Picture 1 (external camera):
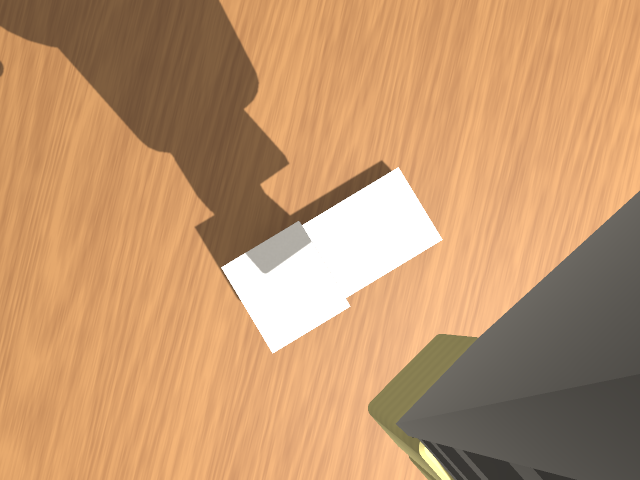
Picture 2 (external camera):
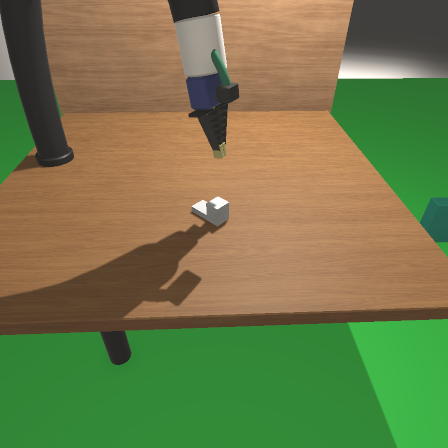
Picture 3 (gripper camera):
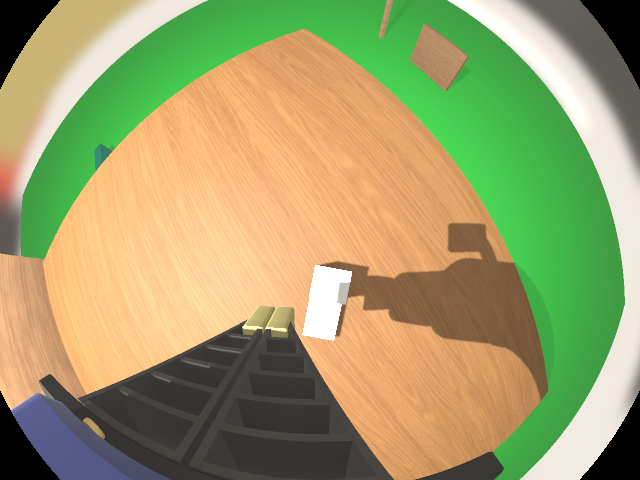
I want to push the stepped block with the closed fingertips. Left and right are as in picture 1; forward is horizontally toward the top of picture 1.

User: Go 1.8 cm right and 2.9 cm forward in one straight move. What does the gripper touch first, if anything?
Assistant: Nothing
